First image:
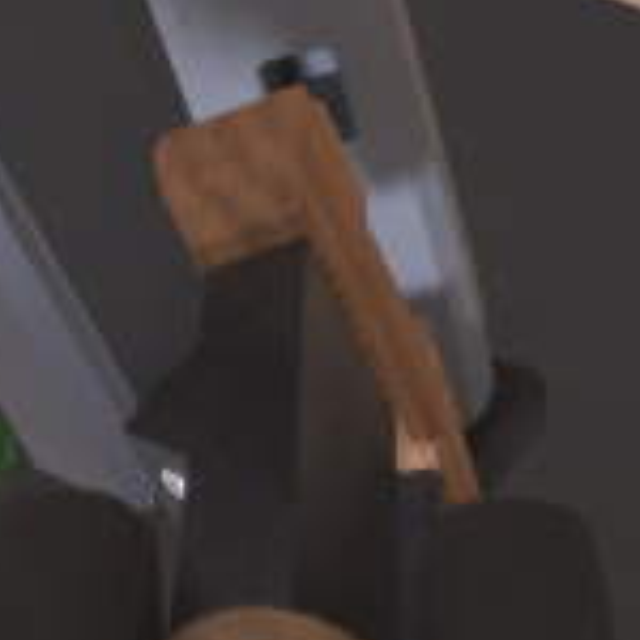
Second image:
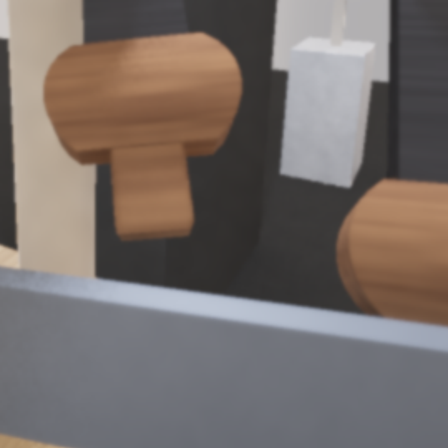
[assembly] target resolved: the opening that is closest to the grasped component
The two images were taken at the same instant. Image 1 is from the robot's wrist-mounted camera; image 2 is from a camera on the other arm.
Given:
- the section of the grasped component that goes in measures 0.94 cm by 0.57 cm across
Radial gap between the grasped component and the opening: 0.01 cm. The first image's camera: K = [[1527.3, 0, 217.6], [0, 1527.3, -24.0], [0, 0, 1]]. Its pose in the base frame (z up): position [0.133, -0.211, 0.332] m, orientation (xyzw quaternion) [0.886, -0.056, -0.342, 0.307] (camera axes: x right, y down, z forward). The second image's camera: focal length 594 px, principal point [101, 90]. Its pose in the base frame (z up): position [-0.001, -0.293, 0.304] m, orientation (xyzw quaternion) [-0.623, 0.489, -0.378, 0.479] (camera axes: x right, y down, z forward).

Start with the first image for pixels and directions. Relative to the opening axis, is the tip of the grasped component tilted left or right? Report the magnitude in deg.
Right, 2 deg
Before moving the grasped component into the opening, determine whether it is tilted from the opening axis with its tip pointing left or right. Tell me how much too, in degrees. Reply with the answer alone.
Right, 2 deg
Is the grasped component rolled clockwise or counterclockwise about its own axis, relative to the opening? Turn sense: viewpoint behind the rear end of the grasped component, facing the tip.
Counterclockwise
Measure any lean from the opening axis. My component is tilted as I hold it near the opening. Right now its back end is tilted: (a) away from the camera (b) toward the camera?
b
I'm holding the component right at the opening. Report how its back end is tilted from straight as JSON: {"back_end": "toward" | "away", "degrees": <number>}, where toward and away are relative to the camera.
{"back_end": "toward", "degrees": 12}
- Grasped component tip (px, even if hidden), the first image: [310, 156]
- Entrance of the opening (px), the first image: [308, 105]
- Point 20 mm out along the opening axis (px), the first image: [316, 282]
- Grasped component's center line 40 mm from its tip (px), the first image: [296, 509]
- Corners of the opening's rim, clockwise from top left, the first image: [256, 66], [330, 50], [359, 143], [288, 158]
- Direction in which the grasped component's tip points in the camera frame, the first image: [0.08, -0.35, 0.93]
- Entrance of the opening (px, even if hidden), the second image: [149, 289]
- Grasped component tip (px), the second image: [155, 234]
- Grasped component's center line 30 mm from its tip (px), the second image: [133, 21]
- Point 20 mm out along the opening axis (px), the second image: [166, 129]
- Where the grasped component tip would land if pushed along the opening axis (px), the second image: [149, 289]
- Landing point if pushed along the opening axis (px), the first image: [308, 105]
